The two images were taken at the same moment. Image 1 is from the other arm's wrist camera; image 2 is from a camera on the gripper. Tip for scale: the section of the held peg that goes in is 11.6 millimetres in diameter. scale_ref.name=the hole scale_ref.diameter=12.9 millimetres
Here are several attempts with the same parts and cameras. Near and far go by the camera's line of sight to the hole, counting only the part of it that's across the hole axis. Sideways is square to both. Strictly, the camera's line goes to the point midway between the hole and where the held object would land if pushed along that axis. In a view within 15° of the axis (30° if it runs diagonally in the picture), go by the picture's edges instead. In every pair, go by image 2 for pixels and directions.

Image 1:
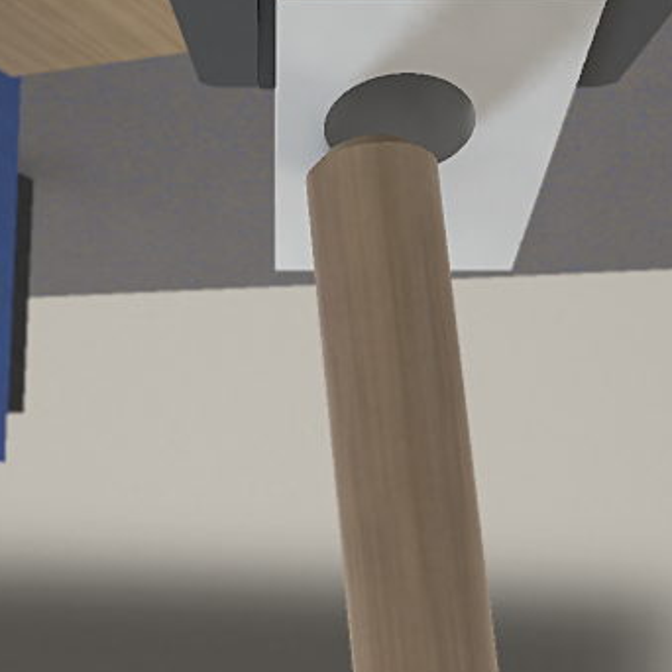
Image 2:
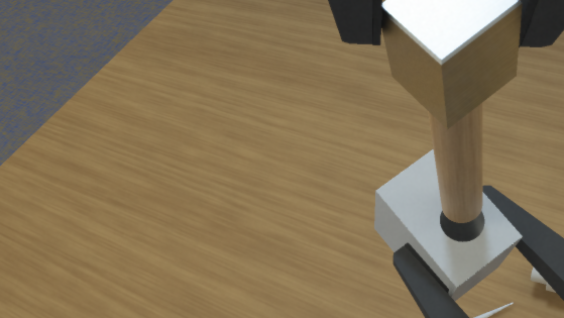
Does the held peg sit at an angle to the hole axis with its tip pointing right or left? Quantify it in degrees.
right, 11°
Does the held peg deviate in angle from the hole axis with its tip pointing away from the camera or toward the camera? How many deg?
0°
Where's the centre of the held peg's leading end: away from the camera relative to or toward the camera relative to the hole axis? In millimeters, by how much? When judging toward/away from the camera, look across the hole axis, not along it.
away, 3 mm
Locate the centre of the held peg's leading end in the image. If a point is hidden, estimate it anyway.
x=462, y=206
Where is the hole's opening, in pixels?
x=462, y=220
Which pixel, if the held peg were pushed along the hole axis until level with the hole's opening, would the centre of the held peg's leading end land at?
x=461, y=208

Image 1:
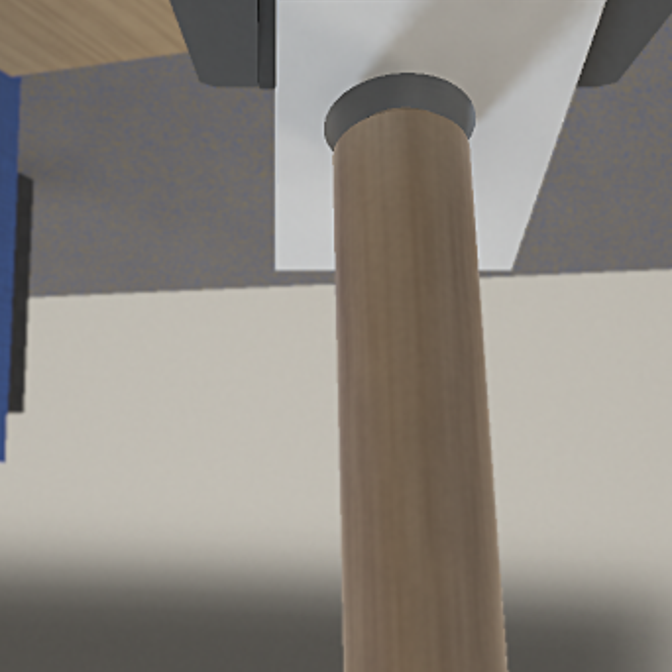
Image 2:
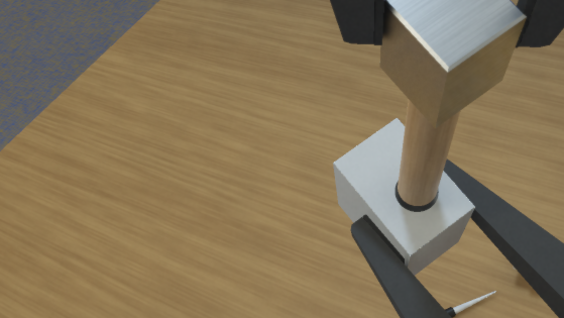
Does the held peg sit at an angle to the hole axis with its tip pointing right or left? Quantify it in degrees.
0°
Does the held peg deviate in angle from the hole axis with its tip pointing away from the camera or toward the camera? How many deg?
0°
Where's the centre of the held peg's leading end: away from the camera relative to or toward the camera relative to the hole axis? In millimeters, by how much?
0 mm
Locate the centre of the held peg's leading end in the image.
x=417, y=189
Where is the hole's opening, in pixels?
x=416, y=191
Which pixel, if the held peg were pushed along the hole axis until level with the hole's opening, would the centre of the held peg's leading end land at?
x=416, y=191

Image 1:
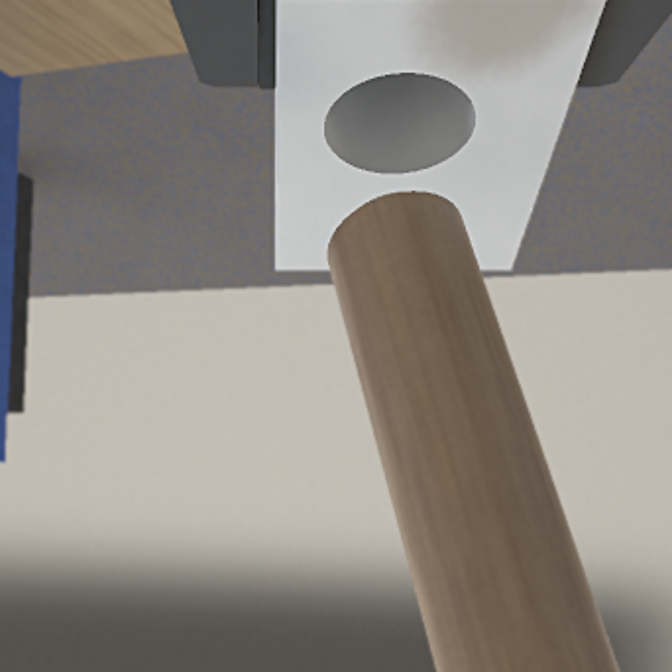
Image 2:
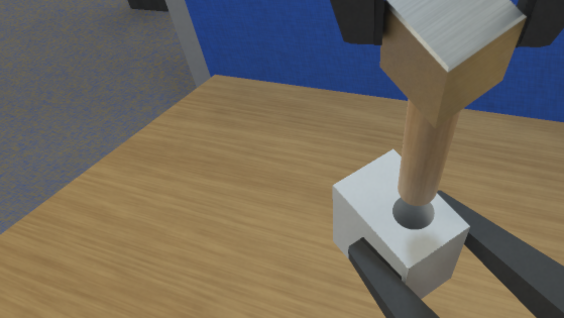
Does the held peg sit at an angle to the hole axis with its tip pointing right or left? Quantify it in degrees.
0°
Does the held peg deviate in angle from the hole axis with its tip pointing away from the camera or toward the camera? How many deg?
away, 13°
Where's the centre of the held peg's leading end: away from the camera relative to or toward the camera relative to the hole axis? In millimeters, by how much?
away, 2 mm
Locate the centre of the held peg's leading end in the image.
x=417, y=189
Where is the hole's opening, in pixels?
x=413, y=211
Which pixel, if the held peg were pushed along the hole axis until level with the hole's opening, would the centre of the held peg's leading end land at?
x=413, y=207

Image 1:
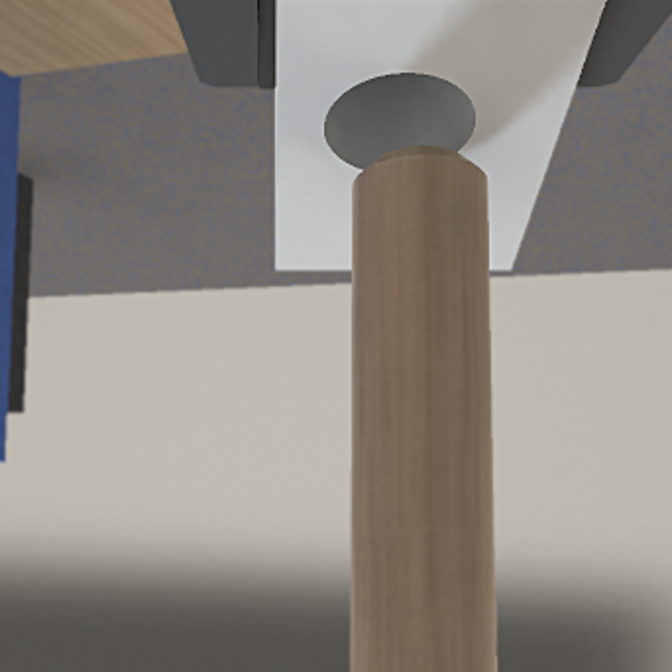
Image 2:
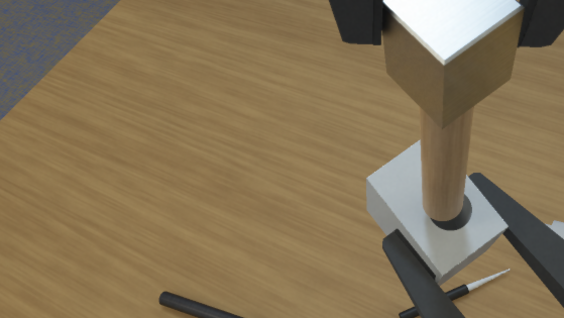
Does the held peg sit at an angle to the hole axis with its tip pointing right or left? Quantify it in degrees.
right, 9°
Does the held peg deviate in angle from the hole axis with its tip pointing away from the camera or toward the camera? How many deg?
toward, 6°
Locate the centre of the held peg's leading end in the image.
x=442, y=205
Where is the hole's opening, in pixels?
x=450, y=209
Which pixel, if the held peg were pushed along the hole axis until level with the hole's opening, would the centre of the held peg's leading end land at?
x=441, y=207

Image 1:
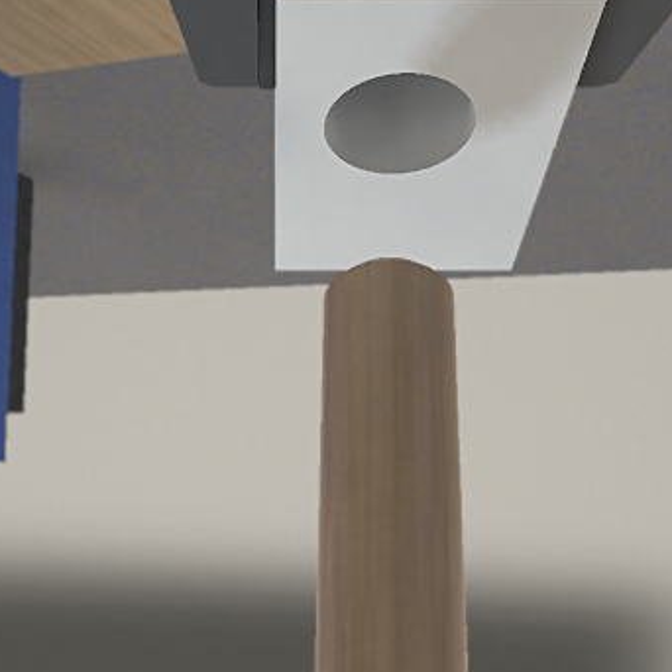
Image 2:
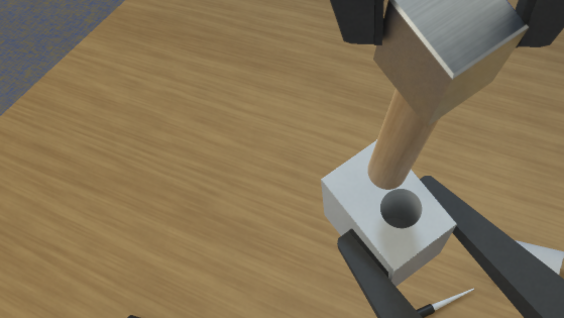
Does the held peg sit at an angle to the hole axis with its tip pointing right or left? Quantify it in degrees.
left, 6°
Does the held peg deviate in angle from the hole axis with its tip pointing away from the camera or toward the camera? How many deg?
away, 2°
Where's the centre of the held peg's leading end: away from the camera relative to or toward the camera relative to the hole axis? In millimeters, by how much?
away, 6 mm
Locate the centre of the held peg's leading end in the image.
x=386, y=172
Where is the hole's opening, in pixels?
x=401, y=208
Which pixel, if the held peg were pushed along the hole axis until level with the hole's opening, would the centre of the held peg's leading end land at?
x=384, y=185

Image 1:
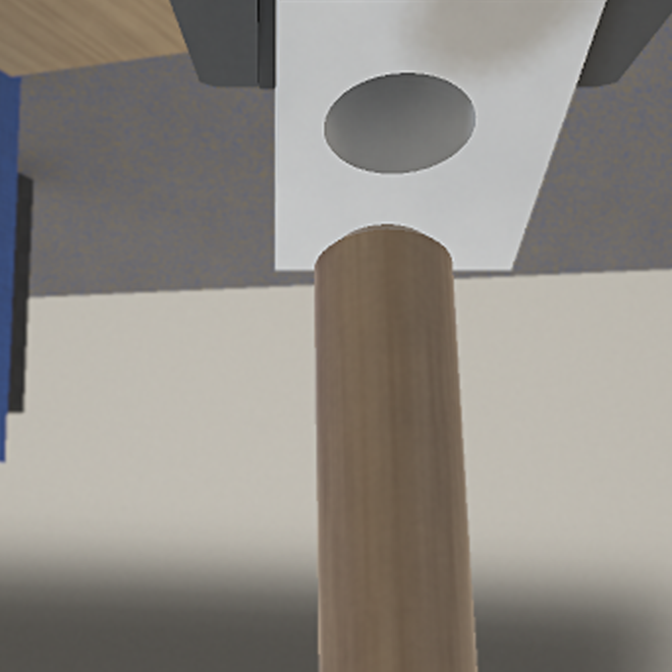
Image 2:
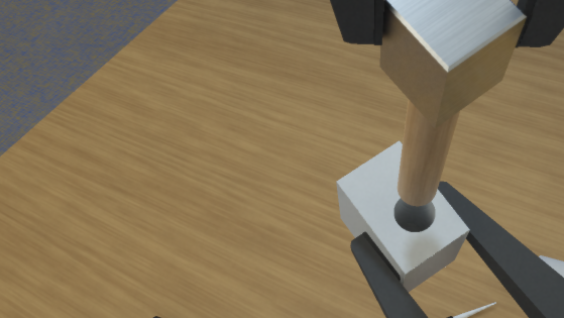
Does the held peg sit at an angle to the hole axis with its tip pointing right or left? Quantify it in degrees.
0°
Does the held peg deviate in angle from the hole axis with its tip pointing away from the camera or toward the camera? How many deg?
0°
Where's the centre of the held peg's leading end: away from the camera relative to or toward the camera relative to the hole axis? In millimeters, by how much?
away, 3 mm
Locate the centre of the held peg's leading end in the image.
x=416, y=189
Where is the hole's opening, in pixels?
x=414, y=212
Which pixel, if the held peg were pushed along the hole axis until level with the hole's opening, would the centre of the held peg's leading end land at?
x=413, y=203
